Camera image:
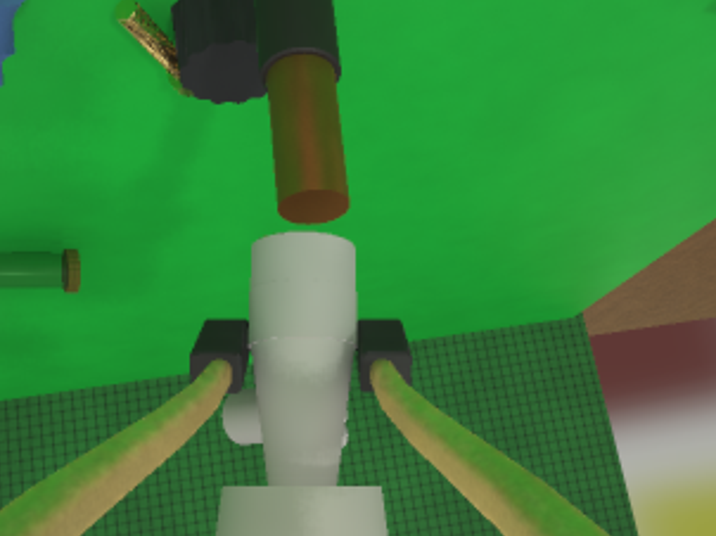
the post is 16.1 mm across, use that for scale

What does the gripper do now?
Tilt the gripped workpiece's rear end 5° right and 7° closer to the camera, pivoting on its leading end. Move the gripped workpiece 0.0032 m right and 0.0014 m closer to the camera. Then slide it straight on.
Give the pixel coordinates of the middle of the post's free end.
(313, 207)
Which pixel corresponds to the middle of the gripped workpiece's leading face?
(303, 247)
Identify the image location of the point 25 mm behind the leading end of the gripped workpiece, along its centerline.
(302, 360)
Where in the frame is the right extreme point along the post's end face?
(350, 204)
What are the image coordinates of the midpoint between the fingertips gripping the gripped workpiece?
(303, 337)
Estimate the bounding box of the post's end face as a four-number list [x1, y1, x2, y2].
[277, 189, 350, 224]
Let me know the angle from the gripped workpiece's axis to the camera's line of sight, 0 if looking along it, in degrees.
72
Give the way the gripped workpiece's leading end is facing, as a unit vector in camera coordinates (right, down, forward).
[0.00, -0.98, 0.19]
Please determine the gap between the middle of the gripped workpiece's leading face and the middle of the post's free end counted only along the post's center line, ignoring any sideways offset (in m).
0.0087
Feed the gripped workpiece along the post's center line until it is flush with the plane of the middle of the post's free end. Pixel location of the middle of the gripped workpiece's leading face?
(300, 212)
